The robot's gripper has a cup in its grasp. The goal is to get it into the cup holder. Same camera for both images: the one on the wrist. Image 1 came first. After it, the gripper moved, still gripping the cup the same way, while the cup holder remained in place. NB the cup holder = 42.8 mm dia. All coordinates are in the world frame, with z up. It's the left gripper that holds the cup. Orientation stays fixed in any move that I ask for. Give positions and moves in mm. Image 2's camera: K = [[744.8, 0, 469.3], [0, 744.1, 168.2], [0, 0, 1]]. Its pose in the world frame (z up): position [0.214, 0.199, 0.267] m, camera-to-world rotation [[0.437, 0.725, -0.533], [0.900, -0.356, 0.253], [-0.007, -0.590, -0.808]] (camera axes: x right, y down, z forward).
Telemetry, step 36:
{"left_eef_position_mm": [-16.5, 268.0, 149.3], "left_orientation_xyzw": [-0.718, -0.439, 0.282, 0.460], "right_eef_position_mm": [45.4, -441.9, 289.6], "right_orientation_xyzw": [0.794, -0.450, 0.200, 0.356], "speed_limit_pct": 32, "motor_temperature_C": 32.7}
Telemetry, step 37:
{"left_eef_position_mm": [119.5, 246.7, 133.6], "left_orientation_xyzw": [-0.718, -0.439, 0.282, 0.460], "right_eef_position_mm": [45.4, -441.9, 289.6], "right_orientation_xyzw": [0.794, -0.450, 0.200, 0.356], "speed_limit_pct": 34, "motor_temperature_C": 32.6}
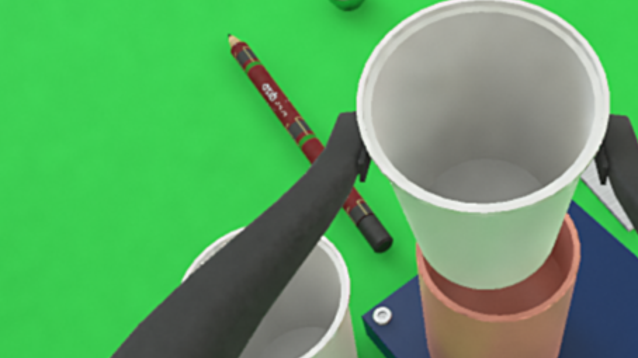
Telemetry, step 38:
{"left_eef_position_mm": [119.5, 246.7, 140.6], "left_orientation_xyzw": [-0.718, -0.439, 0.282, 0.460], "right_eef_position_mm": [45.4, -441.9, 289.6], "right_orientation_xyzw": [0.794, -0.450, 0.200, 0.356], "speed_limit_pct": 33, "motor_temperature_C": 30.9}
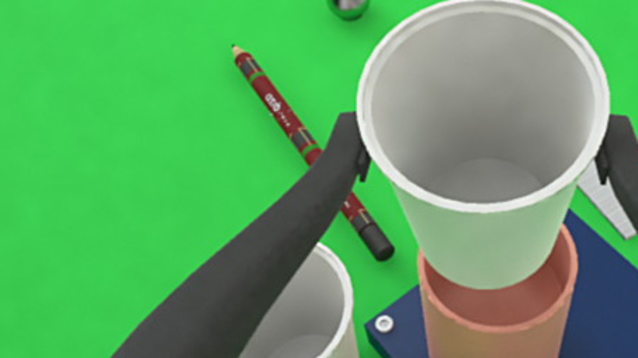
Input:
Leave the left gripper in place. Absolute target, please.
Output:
[119.5, 246.7, 140.6]
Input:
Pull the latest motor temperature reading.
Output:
30.9 C
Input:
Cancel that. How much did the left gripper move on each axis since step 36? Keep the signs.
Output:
[136.0, -21.3, -8.7]
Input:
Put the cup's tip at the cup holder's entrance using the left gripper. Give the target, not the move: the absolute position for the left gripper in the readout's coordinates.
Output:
[123.9, 248.3, 125.5]
